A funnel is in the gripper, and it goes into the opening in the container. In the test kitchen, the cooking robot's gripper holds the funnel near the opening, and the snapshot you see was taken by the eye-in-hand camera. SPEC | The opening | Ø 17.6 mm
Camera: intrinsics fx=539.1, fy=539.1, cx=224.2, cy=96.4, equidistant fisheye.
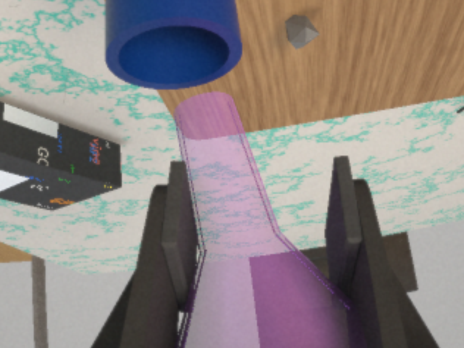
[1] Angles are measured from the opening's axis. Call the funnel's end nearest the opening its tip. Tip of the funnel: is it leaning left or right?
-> Left.
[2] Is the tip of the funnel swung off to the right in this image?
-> No.
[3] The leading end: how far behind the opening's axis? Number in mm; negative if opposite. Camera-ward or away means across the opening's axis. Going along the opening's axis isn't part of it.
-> 11.8
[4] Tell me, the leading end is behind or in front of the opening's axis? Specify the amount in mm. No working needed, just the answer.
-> behind, 11.8 mm
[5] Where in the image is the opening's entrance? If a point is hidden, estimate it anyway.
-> (174, 57)
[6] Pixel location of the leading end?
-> (203, 107)
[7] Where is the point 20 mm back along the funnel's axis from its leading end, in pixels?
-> (232, 216)
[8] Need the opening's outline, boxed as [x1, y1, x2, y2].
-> [118, 25, 229, 84]
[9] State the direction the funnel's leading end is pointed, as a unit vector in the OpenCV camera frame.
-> [-0.25, -0.87, 0.43]
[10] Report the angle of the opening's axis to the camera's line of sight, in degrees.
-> 59 degrees
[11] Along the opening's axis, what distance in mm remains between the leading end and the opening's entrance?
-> 3.5 mm
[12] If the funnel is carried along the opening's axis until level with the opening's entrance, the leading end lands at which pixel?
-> (201, 89)
